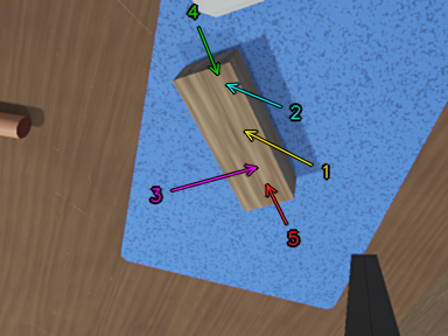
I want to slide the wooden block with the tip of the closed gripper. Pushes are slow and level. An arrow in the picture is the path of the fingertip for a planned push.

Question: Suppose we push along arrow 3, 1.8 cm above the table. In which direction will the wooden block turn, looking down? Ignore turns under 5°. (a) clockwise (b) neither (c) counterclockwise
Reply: c
